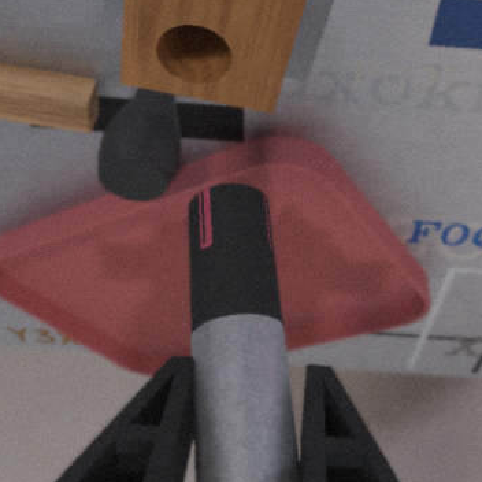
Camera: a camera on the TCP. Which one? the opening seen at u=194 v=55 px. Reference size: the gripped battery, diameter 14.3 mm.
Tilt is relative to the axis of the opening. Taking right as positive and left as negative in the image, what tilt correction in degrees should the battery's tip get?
11°
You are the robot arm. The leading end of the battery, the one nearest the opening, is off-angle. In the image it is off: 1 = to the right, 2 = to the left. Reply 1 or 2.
2
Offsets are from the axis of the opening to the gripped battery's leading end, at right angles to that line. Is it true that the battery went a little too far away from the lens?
Yes
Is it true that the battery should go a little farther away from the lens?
No
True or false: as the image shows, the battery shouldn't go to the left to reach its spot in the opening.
False
